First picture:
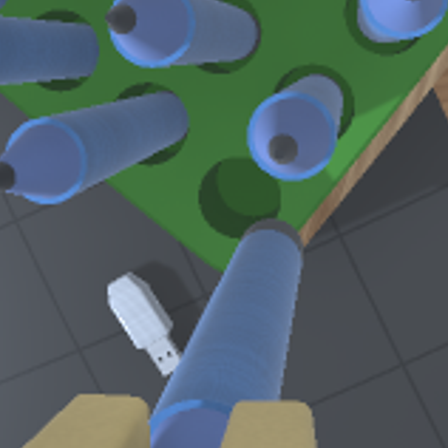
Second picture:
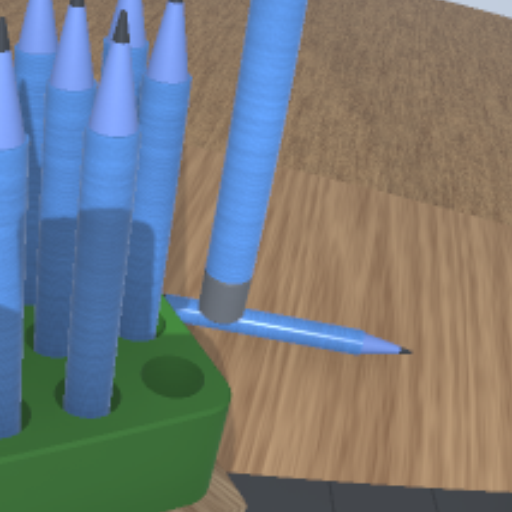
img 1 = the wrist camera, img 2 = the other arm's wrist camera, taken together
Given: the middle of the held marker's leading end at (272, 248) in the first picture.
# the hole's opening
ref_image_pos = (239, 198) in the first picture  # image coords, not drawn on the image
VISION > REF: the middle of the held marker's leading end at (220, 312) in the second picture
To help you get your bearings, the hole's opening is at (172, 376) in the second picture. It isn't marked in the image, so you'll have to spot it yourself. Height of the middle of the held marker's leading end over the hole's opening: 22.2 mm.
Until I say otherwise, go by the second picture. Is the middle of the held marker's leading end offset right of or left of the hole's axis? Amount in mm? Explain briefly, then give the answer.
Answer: Leading end at (220, 312), hole at (172, 376)
Gap along the axis ≈ 22.2 mm
Pushed straight in, it lands at (208, 369)
Its miss has a component of 33.6 px right
Scale that way ≈ 3.28 px/mm
Offset = 33.6 / 3.28 = 10.2 mm
=> 10.2 mm right
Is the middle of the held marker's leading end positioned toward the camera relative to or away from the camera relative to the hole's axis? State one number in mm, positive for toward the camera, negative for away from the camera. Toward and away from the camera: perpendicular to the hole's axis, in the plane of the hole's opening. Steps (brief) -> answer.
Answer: Leading end at (220, 312), hole at (172, 376)
Gap along the axis ≈ 22.2 mm
Pushed straight in, it lands at (208, 369)
Its miss has a component of 13.5 px away from the camera
Scale that way ≈ 2.12 px/mm
Offset = 13.5 / 2.12 = 6.4 mm
=> -6.4
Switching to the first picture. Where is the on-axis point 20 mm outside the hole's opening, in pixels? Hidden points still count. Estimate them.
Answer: (229, 210)
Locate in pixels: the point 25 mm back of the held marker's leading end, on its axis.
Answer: (264, 273)
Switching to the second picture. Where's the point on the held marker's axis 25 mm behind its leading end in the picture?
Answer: (235, 239)
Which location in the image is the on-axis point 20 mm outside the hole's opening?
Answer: (182, 324)
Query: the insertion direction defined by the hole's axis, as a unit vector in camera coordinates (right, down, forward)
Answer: [-0.06, 0.80, 0.59]
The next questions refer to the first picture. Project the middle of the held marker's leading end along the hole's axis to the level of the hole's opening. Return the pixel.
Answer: (279, 231)
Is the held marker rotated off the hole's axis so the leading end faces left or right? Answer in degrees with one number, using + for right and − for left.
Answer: -1
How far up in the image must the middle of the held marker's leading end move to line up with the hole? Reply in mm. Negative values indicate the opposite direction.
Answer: +7.8
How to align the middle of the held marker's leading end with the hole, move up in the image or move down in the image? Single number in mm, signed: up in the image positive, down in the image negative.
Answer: +7.8
